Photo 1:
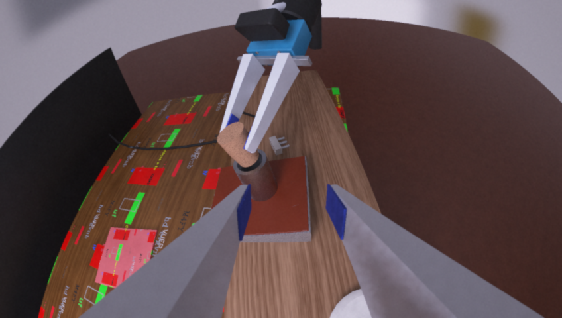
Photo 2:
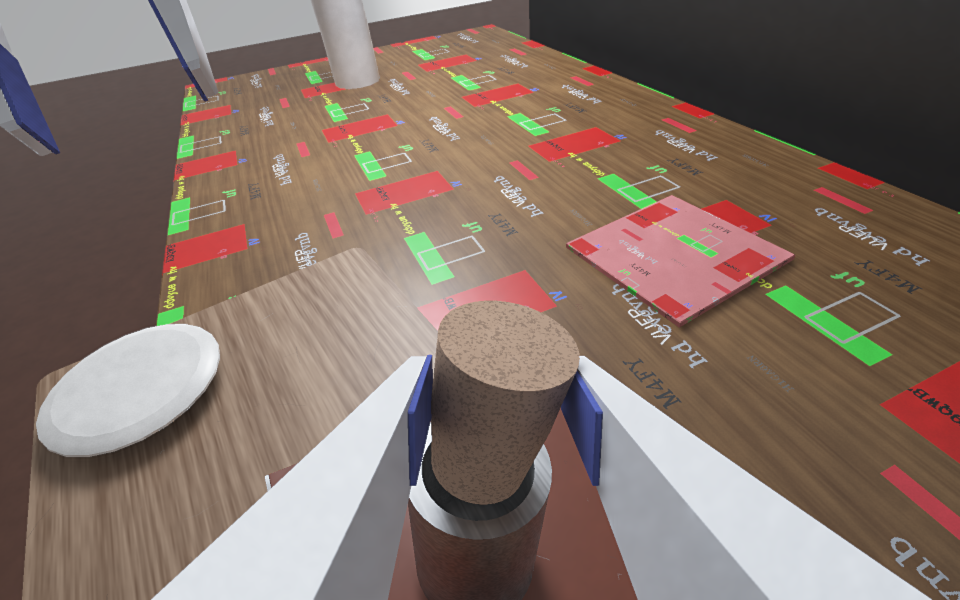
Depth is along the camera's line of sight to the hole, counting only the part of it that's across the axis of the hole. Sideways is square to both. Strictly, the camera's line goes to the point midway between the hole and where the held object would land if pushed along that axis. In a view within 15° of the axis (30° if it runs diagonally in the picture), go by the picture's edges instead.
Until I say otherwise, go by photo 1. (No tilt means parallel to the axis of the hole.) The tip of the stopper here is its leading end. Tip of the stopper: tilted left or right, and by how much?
Right by 9.4°
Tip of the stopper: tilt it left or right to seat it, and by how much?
Left by 9.4°
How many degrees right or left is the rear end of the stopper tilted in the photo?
9.4° left.
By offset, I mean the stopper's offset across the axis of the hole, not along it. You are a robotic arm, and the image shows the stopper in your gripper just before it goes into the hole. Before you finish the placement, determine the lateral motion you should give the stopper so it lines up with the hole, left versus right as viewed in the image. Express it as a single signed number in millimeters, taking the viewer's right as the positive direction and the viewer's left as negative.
-1 mm
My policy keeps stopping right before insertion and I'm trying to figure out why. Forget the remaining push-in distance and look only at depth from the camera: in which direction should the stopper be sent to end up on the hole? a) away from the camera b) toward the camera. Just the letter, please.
b
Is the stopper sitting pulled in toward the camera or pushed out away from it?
Pushed out away from the camera, 1 mm.
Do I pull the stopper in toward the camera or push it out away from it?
Pull it in toward the camera, 1 mm.
